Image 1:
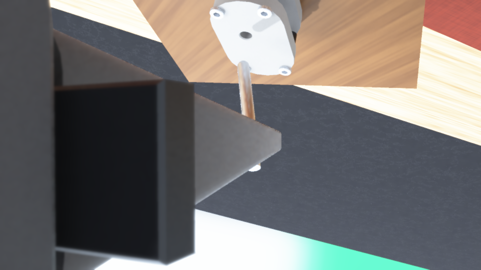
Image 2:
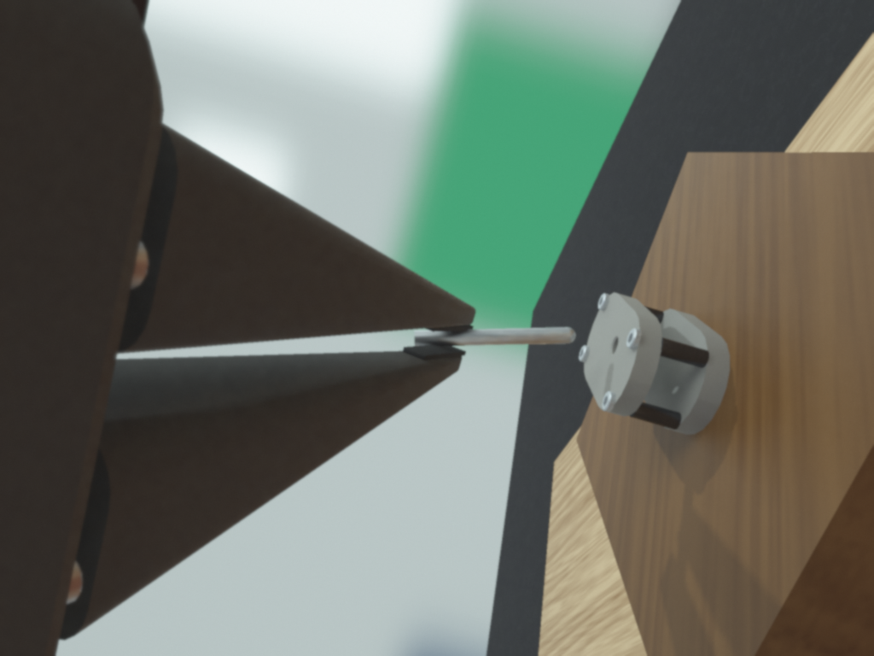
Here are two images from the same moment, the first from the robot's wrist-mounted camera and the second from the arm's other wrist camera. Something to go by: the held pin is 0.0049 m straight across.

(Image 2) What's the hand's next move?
Tilt the held pin's back end 17° up in the image, pivoting on its tip. Shift the held pin 1.5 mm toward the camera. Then guide it straight in.
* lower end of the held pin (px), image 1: (242, 61)
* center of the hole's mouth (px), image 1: (245, 35)
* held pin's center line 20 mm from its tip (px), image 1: (247, 102)
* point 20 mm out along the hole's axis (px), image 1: (236, 77)
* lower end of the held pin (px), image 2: (575, 335)
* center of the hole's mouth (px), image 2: (614, 345)
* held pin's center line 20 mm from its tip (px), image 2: (508, 336)
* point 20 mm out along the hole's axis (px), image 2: (549, 327)
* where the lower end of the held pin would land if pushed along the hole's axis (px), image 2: (612, 345)
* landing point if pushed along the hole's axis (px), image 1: (248, 38)
